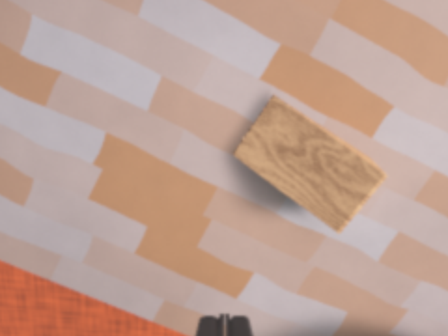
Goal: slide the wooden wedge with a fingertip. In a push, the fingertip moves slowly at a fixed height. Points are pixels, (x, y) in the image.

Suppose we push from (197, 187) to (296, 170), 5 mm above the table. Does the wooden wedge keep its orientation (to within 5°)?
No
